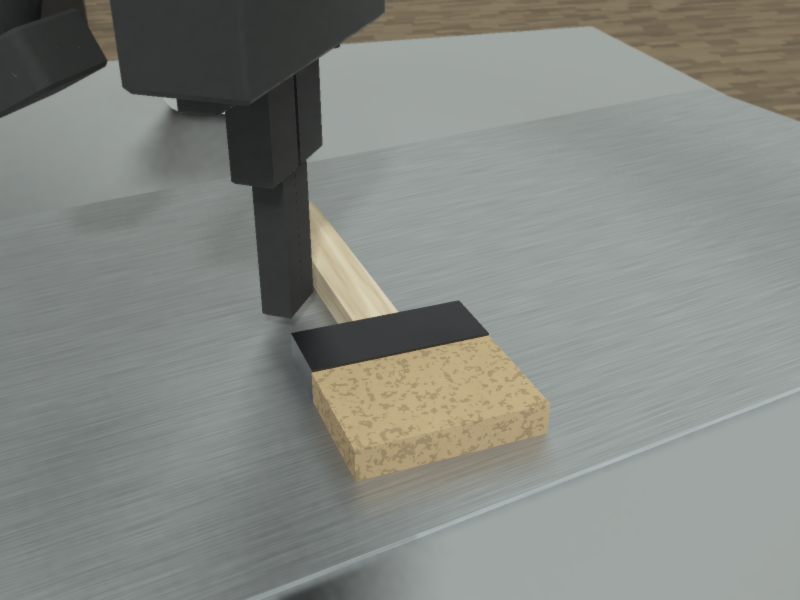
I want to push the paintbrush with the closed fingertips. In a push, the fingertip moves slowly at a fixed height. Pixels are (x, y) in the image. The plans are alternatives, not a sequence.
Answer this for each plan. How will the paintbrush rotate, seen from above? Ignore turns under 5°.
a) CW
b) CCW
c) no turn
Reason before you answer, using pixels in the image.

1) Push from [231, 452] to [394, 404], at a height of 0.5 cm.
Center of mass: [380, 335]
Looking along the push, its line passes 4.0 cm right of the center of mass.
Pushing on the right turns it counterclockwise.
Answer: b

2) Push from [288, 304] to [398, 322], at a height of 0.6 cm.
Center of mass: [380, 335]
Looking along the push, its line passes 1.1 cm left of the center of mass.
Pushing on the left turns it clockwise.
Answer: a

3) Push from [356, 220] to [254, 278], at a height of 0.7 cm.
Center of mass: [380, 335]
Looking along the push, its line passes 6.8 cm right of the center of mass.
Pushing on the right turns it counterclockwise.
Answer: b
